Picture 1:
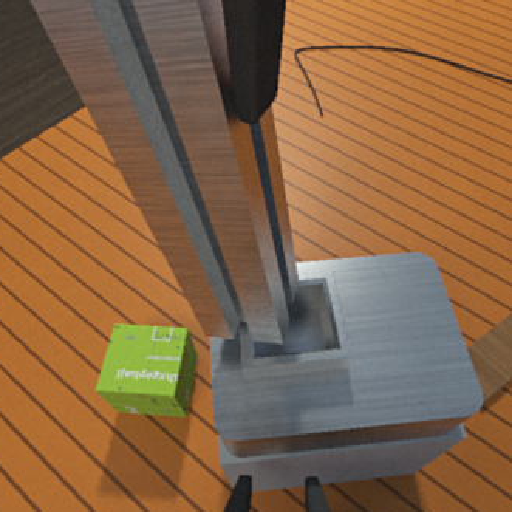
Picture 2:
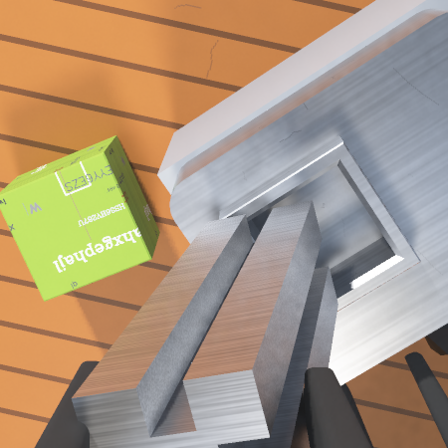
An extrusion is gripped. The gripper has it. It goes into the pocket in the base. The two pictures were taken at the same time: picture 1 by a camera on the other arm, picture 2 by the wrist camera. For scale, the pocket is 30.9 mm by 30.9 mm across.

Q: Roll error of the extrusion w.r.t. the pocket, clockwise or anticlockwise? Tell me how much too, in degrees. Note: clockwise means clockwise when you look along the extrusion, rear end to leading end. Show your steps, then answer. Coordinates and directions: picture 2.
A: Across its leading end, its midline runs from [221, 272] to [325, 252]
Matched to the pocket, that would run from [227, 288] to [318, 236]
So it's rolled about 19° clockwise
Answer: clockwise, 19°

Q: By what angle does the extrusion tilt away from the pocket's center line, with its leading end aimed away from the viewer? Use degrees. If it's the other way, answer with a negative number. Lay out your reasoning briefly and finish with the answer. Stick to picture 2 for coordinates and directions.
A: Leading end at [272, 262]
50 mm back along its center line: [242, 332]
If it were straight, that would be at [282, 337]
The difference has a component of 10.7 px toward the viewer
At about 4.28 px/mm, that's 10.7 / 4.28 = 2.5 mm
Its rear end leans asin(2.5 / 50) = 3° that way, so its leading end points away from the viewer
Answer: 3

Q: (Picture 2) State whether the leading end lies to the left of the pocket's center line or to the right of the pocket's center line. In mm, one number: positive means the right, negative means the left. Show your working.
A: Leading end at [272, 262], pocket at [320, 241]
Gap along the axis ≈ 3.4 mm
Pushed straight in, it lands at [271, 258]
Its miss has a component of 51.0 px to the left
Scale that way ≈ 3.58 px/mm
Offset = 51.0 / 3.58 = 14.2 mm
Answer: -14.2

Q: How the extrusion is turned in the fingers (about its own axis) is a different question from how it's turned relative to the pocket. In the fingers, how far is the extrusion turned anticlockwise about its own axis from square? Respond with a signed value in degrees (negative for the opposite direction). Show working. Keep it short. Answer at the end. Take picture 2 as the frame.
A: Across its leading end, its midline runs from [221, 272] to [325, 252]
Square in the fingers, that would run from [219, 258] to [326, 267]
So it's rolled about 16° anticlockwise
Answer: 16

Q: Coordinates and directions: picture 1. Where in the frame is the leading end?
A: [253, 308]

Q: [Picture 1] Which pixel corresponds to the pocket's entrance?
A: [290, 316]

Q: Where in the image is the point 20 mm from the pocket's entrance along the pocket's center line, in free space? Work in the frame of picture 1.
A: [292, 284]

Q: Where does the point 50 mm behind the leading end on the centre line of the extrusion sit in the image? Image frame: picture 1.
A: [217, 194]

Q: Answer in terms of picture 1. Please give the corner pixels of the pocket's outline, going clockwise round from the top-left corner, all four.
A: [248, 288], [323, 280], [336, 346], [254, 354]

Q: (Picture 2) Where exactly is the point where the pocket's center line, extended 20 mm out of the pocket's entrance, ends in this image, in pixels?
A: [327, 264]

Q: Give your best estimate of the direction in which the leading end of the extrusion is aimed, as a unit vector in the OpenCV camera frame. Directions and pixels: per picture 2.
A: [0.22, -0.18, 0.96]

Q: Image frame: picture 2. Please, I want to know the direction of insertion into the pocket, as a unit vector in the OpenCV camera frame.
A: [0.04, -0.19, 0.98]

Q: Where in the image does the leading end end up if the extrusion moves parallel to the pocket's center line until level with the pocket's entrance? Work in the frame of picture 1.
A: [254, 313]

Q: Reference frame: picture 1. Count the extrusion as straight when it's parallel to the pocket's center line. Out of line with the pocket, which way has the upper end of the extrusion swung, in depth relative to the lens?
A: Away from the lens

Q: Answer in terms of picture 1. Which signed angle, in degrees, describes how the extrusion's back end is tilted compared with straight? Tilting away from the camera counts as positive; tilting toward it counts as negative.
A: +5°
